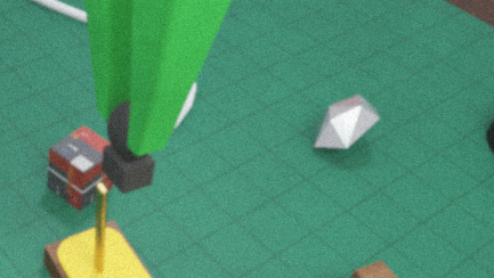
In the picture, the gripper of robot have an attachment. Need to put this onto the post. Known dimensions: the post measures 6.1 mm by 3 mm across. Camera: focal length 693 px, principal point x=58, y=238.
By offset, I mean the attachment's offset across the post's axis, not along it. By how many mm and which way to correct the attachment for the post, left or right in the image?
9 mm left
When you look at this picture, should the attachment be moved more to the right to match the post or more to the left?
left
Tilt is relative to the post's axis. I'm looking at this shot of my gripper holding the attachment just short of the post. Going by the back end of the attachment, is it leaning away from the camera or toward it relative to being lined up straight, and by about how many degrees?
Away from the camera, 7°
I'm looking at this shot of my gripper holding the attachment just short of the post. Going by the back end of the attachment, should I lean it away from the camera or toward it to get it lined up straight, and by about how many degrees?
Toward the camera, 7°
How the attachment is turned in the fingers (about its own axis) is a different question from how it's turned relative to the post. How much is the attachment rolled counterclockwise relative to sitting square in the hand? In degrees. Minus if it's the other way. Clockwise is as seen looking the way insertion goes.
2
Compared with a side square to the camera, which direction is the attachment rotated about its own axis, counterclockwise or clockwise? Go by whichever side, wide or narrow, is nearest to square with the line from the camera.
counterclockwise
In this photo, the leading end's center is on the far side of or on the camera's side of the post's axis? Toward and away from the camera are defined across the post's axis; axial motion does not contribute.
camera's side
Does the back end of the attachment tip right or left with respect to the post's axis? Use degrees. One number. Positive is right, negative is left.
1
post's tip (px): x=102, y=187
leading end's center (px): x=126, y=177
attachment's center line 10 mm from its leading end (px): x=128, y=156
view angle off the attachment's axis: 51°
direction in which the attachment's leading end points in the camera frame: [-0.01, 0.71, 0.70]
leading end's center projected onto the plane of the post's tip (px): x=125, y=193
